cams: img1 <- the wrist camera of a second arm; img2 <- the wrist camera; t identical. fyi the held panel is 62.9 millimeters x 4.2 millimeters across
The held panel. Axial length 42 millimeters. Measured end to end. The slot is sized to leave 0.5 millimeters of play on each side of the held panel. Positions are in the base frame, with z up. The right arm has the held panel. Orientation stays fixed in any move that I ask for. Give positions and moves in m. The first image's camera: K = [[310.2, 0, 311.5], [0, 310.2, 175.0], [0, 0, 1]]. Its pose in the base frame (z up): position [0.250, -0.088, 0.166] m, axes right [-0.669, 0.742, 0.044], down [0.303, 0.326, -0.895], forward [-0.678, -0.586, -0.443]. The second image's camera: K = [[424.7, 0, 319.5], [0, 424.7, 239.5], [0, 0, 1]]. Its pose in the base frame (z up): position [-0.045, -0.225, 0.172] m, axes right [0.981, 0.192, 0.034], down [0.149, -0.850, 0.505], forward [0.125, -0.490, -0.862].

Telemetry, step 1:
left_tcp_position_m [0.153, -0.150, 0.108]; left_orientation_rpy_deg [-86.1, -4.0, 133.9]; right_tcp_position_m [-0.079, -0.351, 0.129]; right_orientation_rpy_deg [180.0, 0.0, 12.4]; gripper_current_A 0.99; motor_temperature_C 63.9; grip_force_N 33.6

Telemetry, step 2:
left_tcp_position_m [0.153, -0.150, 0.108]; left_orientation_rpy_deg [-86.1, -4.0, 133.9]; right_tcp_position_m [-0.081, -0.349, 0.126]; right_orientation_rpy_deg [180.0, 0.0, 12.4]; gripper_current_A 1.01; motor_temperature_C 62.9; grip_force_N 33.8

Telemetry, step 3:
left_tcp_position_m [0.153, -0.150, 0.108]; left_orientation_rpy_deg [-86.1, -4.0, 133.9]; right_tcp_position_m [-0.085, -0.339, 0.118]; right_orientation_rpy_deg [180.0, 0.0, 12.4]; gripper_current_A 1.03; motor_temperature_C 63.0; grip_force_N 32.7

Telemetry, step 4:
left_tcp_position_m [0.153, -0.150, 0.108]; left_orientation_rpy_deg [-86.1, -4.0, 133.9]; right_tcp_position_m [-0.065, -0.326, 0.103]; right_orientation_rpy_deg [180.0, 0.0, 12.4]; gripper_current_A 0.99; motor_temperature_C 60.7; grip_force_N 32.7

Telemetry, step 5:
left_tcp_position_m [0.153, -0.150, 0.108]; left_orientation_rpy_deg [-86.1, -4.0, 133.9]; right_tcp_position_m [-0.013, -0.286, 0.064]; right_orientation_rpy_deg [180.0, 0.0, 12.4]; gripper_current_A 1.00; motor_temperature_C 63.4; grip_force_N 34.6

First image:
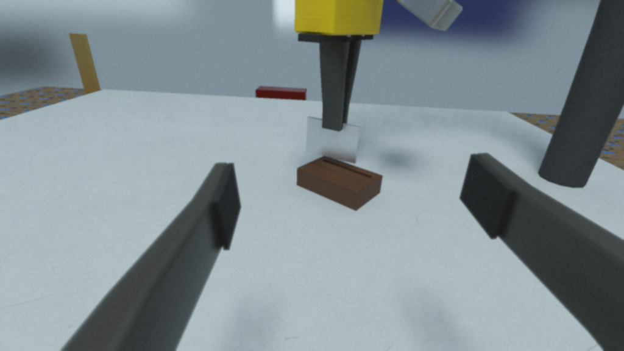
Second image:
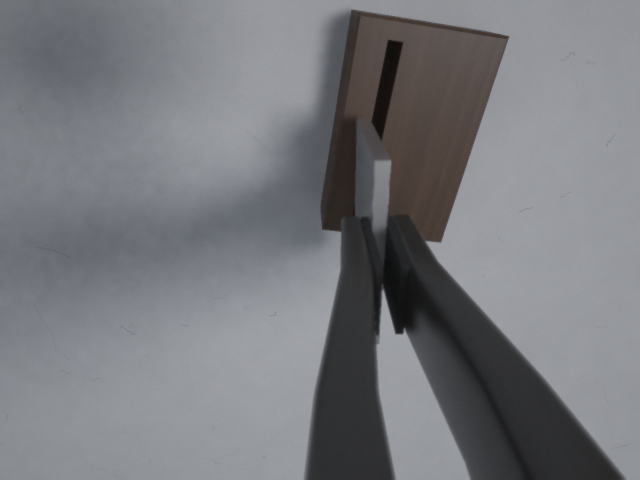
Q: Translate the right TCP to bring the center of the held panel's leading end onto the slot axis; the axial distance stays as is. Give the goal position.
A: [-0.013, -0.263, 0.064]

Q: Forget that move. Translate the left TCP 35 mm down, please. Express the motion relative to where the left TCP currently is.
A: [0.000, 0.000, -0.035]
